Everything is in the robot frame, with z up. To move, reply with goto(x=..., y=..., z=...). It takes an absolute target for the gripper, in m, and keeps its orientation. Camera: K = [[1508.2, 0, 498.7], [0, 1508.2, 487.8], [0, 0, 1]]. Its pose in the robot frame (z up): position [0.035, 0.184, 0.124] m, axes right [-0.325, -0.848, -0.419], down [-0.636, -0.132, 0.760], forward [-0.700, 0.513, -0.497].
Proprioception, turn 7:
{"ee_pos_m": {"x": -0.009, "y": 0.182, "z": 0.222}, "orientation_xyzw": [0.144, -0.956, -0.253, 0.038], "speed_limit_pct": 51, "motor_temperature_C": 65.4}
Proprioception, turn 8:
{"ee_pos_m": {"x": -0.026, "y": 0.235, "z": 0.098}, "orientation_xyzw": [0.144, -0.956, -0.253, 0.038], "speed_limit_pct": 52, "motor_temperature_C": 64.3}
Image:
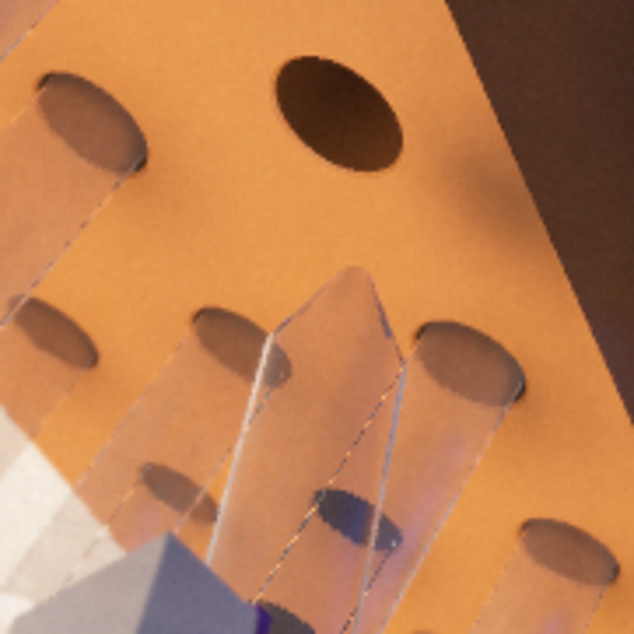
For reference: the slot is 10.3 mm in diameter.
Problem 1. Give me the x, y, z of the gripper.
{"x": -0.026, "y": 0.235, "z": 0.098}
